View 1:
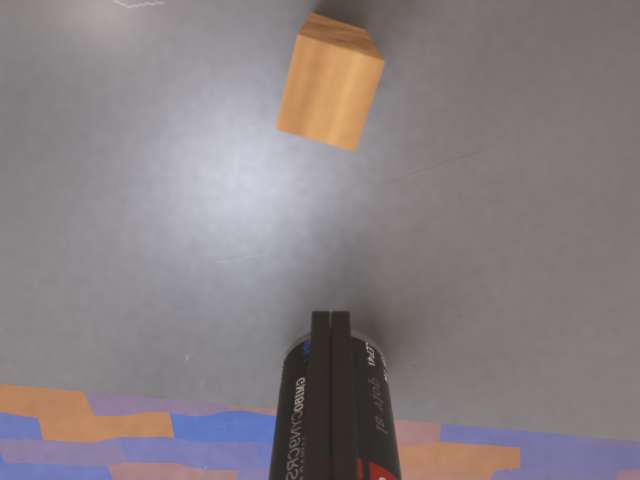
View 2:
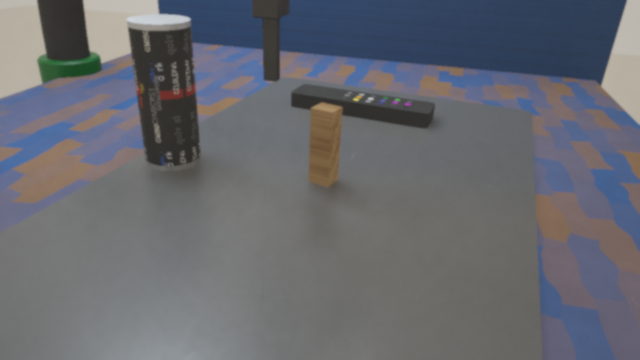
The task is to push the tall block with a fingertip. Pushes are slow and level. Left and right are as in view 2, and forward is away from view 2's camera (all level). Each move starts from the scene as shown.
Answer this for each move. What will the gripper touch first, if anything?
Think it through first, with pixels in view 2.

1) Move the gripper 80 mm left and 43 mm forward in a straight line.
Path of the gripper's tip: (271, 80) to (191, 64)
Height above the table: 90 mm to 90 mm
After 71 mm, a finger hits the can at (189, 20).
Answer: The can

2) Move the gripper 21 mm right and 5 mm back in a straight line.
Path of the gripper's tip: (271, 80) to (295, 82)
Height above the table: 90 mm to 90 mm
Nothing is in the way.
Answer: Nothing

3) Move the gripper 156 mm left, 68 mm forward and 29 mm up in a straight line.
Path of the gripper's tip: (271, 80) to (115, 25)
Height above the table: 90 mm to 120 mm
After 72 mm, a finger hits the can at (189, 20).
Answer: The can
